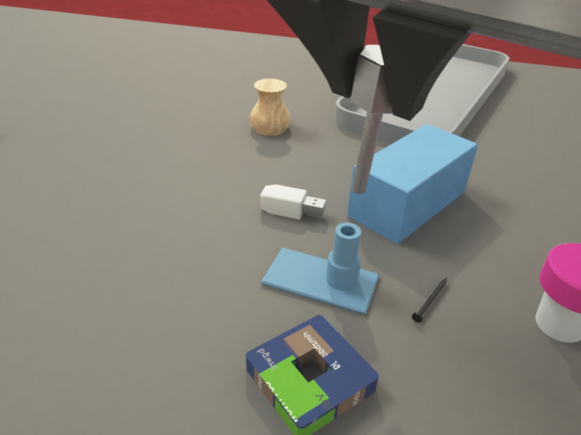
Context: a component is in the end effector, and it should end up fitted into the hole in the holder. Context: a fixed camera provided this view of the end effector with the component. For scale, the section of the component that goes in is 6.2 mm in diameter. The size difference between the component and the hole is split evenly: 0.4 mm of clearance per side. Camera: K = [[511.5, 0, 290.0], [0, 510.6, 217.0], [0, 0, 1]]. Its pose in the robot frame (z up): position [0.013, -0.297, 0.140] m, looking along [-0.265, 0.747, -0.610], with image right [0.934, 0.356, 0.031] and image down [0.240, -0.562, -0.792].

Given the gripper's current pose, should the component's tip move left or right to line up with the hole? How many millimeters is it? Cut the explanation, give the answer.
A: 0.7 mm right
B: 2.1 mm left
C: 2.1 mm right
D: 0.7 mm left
B

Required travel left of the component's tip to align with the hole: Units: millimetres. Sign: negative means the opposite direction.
2.1

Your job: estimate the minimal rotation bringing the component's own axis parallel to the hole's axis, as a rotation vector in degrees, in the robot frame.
[-1, -4, 0]

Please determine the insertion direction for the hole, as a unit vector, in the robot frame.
[0.00, 0.00, -1.00]

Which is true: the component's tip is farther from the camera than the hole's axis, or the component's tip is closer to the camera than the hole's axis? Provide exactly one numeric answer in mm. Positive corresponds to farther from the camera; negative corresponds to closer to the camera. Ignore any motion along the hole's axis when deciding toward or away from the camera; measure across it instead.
-1.5

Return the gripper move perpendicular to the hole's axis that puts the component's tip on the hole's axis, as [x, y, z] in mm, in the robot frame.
[-2.4, 1.1, 0.0]

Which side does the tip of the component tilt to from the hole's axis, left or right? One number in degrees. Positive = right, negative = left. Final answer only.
-3.5

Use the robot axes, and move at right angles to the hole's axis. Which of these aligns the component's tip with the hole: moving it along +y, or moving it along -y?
+y

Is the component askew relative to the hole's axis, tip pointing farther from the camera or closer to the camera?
farther

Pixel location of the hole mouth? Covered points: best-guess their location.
[348, 230]

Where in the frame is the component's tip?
[358, 191]

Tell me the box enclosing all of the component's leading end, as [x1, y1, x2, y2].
[353, 187, 363, 194]

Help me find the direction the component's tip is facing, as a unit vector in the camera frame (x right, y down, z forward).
[-0.09, 0.76, 0.64]

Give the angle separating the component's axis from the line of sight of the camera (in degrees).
54.3°

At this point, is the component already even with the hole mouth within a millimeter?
no

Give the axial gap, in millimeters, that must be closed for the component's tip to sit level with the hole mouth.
23.2 mm

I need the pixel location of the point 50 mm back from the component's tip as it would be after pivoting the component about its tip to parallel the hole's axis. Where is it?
[373, 78]

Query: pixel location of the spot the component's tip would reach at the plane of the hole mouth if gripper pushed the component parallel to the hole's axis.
[352, 233]

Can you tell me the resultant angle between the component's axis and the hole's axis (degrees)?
4.0°
